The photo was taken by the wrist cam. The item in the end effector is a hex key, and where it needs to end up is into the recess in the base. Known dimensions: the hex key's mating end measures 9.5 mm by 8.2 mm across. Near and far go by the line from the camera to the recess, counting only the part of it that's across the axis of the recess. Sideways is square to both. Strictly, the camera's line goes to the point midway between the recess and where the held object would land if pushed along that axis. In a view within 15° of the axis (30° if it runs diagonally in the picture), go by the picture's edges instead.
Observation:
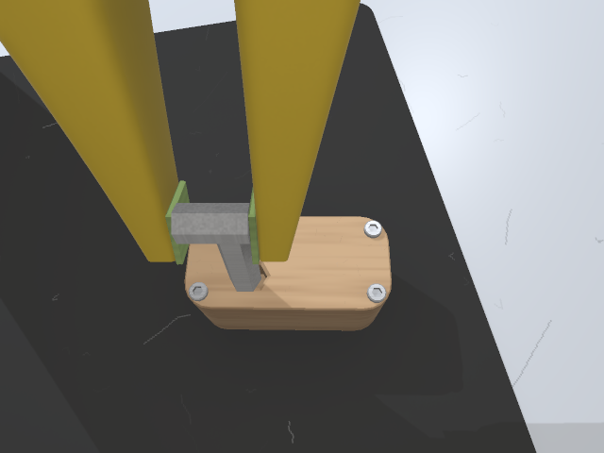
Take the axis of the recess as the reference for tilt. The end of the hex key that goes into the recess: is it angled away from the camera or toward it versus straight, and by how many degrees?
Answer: Toward the camera, 4°
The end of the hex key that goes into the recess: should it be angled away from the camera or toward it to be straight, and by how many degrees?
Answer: Away from the camera, 4°
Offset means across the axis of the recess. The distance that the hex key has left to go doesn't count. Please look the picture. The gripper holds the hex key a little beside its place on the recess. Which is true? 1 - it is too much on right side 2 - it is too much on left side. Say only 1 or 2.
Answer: 2
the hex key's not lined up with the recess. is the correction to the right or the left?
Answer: to the right
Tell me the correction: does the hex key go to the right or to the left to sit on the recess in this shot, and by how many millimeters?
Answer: To the right, 2.4 millimeters
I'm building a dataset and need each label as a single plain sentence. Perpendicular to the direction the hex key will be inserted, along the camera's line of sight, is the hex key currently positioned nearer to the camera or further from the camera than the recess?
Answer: It is positioned nearer to the camera.
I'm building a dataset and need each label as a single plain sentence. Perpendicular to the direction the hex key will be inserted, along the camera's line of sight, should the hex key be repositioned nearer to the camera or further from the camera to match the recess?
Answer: It should be repositioned further from the camera.
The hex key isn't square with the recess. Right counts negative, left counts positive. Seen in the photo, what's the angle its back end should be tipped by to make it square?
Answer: 3°
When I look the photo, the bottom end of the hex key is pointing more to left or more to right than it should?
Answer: left
